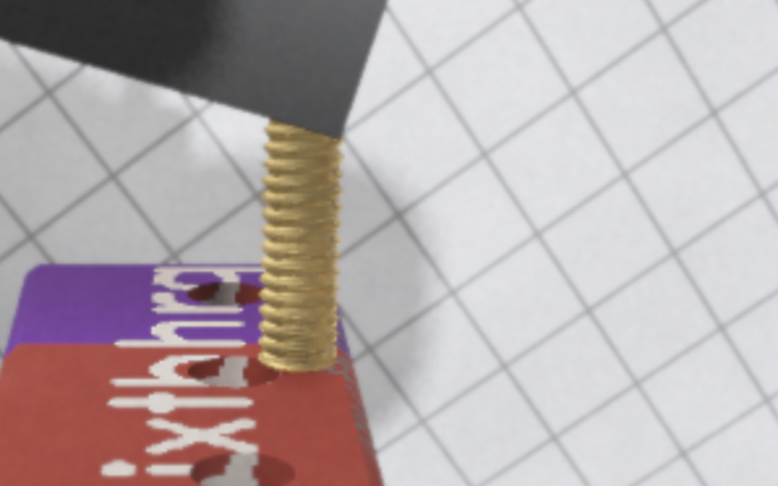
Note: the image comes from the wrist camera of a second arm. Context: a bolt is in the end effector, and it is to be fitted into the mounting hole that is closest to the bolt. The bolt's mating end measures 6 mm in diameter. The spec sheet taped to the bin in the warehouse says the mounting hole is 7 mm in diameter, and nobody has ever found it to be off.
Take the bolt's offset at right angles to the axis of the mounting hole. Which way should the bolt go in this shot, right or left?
It should go left.

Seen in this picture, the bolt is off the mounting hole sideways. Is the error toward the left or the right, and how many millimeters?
Toward the right, 4.7 mm
